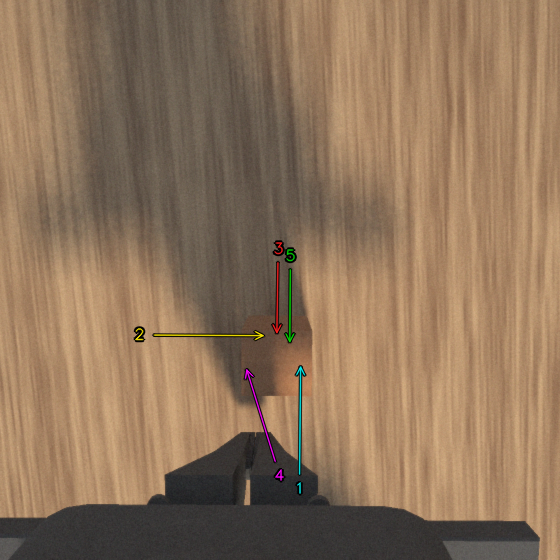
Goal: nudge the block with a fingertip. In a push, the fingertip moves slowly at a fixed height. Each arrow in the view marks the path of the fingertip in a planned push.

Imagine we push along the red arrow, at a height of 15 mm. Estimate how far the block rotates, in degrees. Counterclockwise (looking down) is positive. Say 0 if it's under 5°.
0
